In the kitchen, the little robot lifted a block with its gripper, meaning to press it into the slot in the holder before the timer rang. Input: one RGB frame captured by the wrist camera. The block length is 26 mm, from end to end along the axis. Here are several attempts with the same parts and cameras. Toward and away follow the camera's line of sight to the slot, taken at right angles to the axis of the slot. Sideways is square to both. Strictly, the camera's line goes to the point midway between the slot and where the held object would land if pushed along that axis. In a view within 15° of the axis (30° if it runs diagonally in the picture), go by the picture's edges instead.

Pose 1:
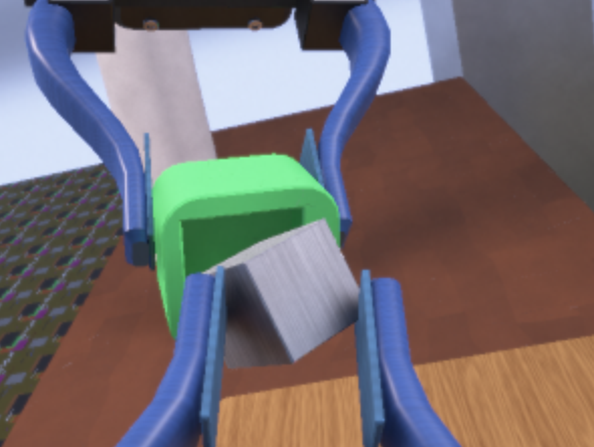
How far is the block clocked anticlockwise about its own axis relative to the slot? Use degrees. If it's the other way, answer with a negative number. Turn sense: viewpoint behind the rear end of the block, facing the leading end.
+16.0

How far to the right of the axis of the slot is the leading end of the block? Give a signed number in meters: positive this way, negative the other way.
-0.0032

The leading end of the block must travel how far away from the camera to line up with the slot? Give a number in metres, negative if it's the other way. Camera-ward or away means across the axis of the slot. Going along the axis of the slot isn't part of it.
-0.0014

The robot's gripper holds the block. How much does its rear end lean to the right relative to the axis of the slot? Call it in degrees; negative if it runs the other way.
+26.9

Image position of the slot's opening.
(245, 271)

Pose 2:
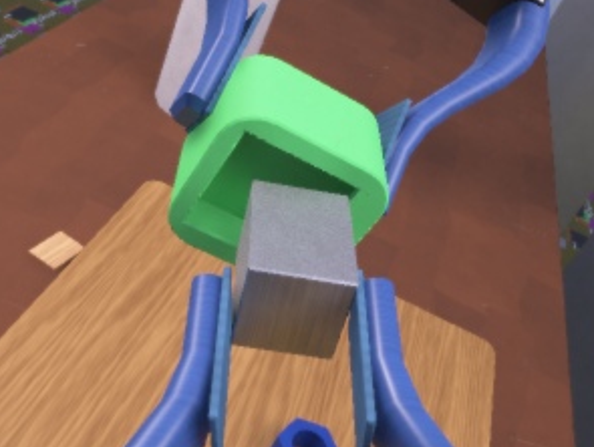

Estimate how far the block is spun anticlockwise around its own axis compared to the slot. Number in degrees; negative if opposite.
+19.4

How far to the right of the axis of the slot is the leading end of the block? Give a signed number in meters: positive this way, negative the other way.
+0.0045

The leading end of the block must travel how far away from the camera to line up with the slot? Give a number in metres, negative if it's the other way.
-0.0010

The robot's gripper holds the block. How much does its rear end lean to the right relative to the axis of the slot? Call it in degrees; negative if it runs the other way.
+1.0

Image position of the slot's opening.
(268, 206)

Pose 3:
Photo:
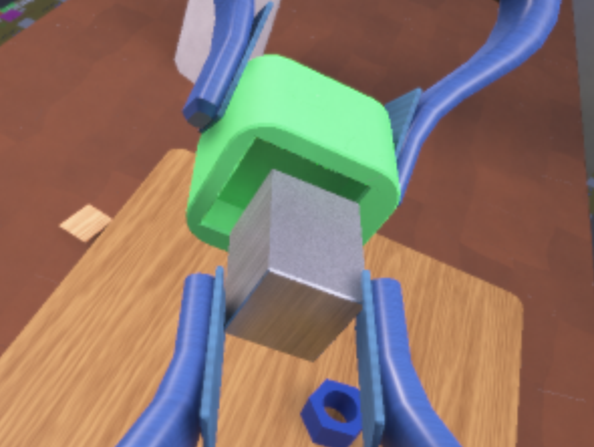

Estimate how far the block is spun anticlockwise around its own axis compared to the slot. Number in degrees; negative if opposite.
+0.5

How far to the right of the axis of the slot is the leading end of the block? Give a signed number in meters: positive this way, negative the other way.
+0.0021

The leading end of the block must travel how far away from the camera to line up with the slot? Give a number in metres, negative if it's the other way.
+0.0037

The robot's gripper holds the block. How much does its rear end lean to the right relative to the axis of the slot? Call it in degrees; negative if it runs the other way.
+0.4

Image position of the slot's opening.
(283, 206)

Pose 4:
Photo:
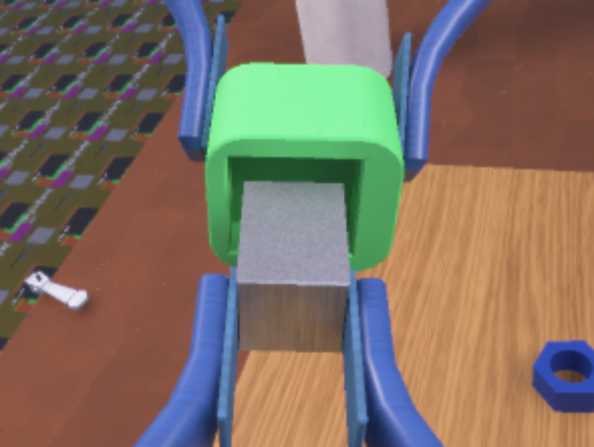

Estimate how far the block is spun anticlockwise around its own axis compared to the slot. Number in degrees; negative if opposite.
0.0

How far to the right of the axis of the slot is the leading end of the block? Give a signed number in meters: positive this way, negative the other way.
0.0000

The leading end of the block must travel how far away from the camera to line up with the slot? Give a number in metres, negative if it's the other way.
0.0000

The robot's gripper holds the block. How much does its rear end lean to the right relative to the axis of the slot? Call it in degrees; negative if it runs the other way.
0.0

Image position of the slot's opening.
(292, 209)

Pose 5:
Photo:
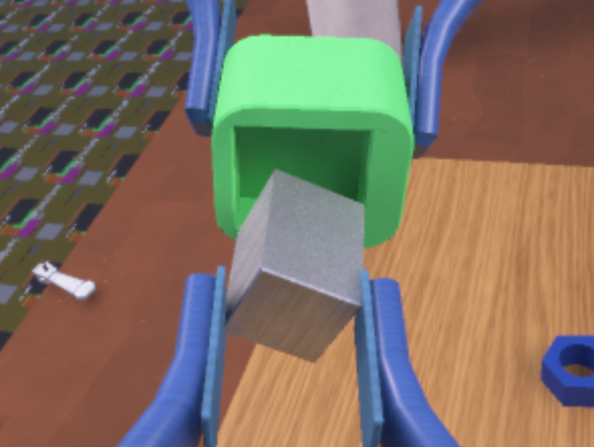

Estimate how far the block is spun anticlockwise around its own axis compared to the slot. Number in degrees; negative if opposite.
-23.0

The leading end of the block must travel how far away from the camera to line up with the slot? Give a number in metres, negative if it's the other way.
-0.0056

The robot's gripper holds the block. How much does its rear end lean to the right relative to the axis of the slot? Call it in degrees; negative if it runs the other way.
-3.2

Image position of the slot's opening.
(299, 182)

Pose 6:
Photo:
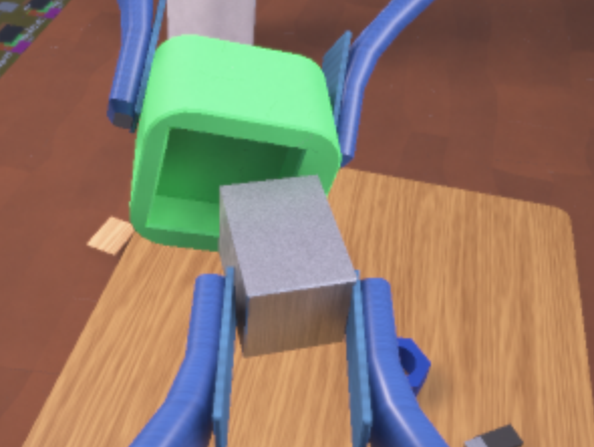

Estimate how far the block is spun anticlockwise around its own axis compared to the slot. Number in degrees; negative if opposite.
+12.1

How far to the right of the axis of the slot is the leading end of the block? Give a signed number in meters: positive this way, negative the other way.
+0.0081

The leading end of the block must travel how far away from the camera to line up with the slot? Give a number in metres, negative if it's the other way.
-0.0026

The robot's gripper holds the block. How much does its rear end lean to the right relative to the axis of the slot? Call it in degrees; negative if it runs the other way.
+8.7

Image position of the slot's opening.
(223, 189)
